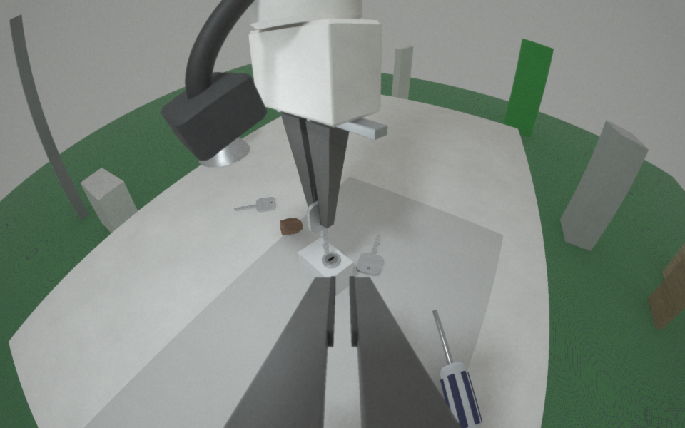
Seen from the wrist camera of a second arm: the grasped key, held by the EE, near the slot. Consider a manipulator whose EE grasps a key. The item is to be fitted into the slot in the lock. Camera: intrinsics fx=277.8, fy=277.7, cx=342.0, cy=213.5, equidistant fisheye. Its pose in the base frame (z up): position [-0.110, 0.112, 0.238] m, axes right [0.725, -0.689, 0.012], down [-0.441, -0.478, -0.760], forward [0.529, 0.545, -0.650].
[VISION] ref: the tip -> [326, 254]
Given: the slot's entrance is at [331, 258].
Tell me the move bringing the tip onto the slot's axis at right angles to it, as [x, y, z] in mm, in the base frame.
[3.9, -2.6, 0.0]
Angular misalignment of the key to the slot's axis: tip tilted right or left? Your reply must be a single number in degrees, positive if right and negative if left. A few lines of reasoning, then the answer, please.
Tip at [326, 254]
30 mm back along its center line: [323, 229]
If it were straight, that would be at [324, 230]
The difference has a component of 1.4 px left
At about 1.19 px/mm, that's 1.4 / 1.19 = 1.2 mm
Its tail end leans asin(1.2 / 30) = 2° that way, so its tip points right
=> 2
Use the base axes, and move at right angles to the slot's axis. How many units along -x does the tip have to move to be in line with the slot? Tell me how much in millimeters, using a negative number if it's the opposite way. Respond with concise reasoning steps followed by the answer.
Move right ≈ 4.7 mm, along [0.77, -0.64, 0.00]
Move farther from the camera ≈ 0.5 mm, along [0.64, 0.77, 0.00]
x: 4.7 × 0.77 + 0.5 × 0.64 = 3.9 mm
=> -3.9
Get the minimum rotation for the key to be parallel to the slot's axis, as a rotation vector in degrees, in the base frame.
[4, 0, 0]
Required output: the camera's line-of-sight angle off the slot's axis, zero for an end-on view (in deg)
40
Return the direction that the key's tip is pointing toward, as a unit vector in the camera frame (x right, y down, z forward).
[0.03, 0.79, 0.61]
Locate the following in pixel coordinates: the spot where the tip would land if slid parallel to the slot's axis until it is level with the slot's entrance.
[326, 259]
